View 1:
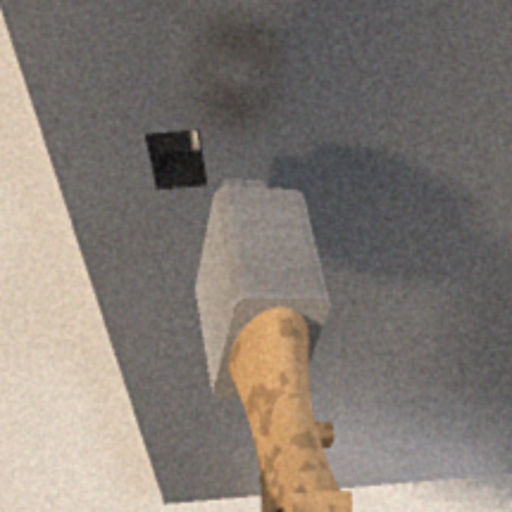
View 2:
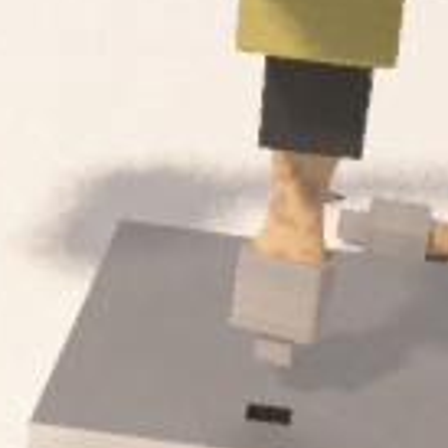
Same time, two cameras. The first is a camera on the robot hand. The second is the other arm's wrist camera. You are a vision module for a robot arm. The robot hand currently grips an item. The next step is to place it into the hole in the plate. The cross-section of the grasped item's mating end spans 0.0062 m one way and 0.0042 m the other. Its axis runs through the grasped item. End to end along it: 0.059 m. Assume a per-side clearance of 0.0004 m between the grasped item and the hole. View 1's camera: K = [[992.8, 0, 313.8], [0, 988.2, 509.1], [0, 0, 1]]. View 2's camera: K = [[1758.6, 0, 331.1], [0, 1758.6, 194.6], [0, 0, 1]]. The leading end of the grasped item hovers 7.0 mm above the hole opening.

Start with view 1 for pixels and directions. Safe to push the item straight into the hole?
No. Tilt the item's tail end 5.4° left, pivoting on its leading end. Turn it 15.3° counterclockwise, as seen from its tail end. Shift the item 6.1 mm left and 0.9 mm away from the camera. Then guide it straight in.

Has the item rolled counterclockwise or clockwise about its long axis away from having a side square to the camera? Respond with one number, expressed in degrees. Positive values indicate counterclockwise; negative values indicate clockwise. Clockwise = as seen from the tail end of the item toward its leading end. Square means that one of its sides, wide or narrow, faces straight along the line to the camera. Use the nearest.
-18.4

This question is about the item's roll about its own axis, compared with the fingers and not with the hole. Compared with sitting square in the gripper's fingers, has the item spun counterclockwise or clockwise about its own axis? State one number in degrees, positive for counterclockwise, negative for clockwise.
-15.5
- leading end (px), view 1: (238, 201)
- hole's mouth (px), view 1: (177, 160)
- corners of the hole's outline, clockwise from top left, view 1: (147, 135), (196, 131), (205, 184), (158, 188)
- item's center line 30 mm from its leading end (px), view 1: (288, 450)
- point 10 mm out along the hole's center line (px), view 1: (179, 230)
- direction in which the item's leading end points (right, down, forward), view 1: [-0.18, -0.87, 0.46]
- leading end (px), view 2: (274, 358)
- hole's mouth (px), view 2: (269, 413)
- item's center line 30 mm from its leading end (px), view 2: (299, 190)
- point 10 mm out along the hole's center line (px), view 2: (275, 361)
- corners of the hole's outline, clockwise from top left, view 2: (249, 403), (291, 409), (288, 424), (246, 418)
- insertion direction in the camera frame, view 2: [-0.11, 0.91, 0.39]
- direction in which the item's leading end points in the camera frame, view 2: [-0.14, 0.94, 0.31]
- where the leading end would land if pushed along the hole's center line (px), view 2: (270, 395)
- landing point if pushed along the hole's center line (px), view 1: (235, 153)

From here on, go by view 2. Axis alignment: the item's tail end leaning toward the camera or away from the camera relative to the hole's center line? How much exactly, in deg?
away, 5.2°

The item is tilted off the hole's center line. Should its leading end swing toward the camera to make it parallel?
no
